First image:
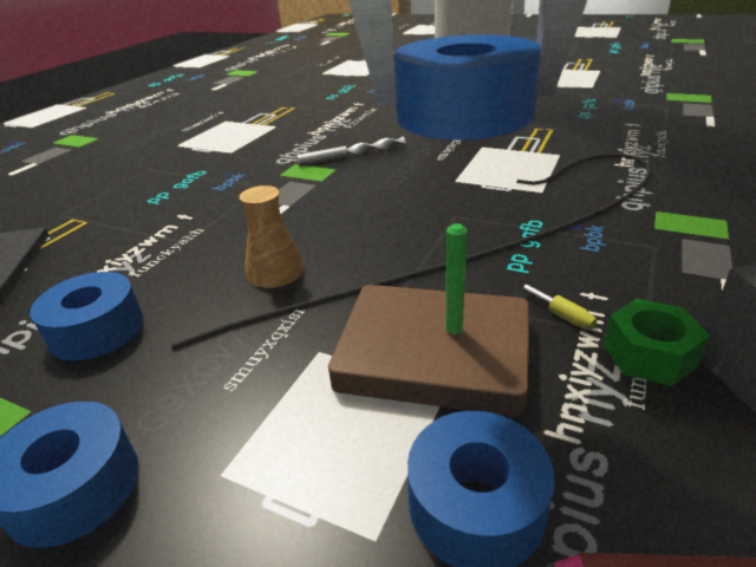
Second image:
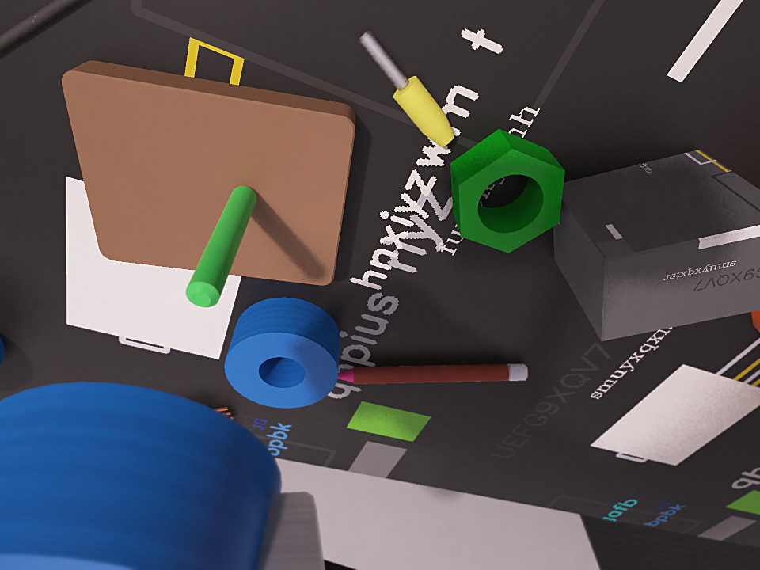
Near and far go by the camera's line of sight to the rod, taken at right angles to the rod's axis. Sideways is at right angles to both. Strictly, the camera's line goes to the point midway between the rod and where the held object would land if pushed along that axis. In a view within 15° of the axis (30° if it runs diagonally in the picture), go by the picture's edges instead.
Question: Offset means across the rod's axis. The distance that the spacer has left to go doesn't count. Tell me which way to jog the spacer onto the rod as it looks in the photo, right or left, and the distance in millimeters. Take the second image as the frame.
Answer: Left, 2 millimeters
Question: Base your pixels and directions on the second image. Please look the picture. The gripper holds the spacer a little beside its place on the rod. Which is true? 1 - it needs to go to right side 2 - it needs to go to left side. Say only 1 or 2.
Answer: 2
